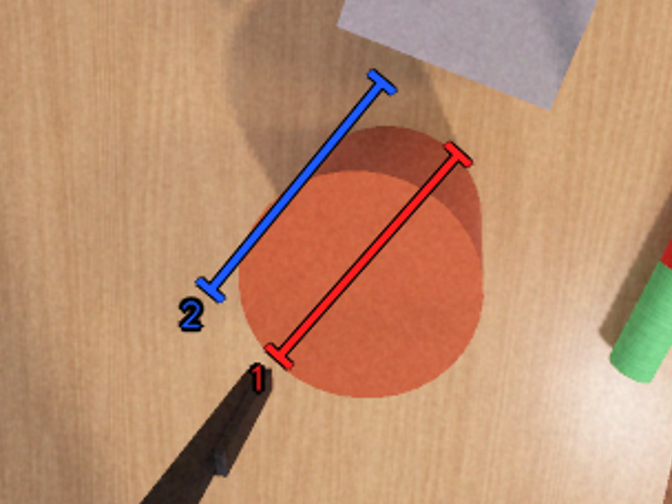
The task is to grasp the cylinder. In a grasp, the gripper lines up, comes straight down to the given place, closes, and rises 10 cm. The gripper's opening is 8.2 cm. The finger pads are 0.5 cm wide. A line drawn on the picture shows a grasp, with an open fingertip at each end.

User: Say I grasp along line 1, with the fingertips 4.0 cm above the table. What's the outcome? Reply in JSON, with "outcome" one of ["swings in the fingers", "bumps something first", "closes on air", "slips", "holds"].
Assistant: {"outcome": "holds"}
